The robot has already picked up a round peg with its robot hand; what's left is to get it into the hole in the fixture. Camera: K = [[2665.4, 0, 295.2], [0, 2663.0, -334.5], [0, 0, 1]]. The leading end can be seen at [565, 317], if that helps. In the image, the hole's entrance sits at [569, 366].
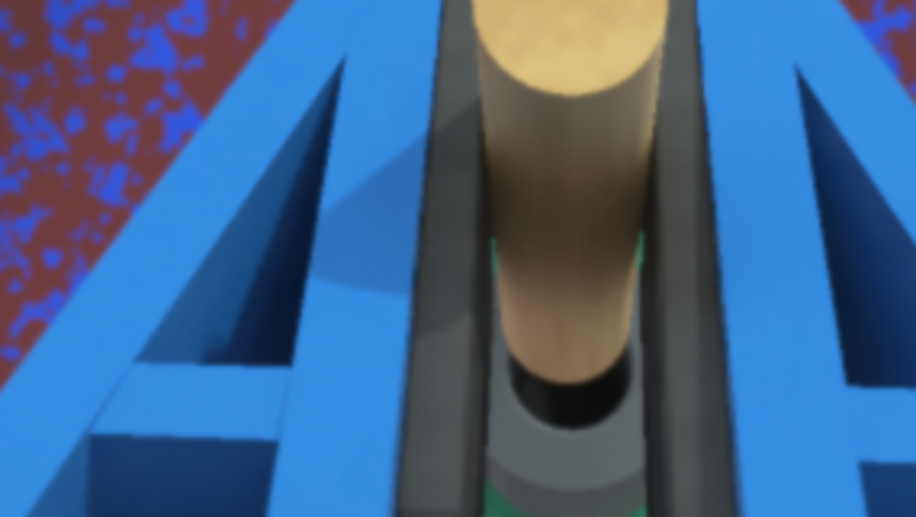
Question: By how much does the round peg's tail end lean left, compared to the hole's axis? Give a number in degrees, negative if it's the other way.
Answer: -1
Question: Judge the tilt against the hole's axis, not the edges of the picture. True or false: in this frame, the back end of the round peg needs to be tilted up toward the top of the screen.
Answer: False
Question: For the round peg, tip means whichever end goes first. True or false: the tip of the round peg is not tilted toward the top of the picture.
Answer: True
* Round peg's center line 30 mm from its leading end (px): [568, 91]
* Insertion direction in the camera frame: [0.11, 0.40, 0.91]
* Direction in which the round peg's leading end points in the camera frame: [0.09, 0.43, 0.90]
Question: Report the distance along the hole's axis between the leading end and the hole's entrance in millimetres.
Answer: Unclear when looking along the axis: roughly 1 to 14 mm. A look from the side would settle it.
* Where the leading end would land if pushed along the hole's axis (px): [570, 367]
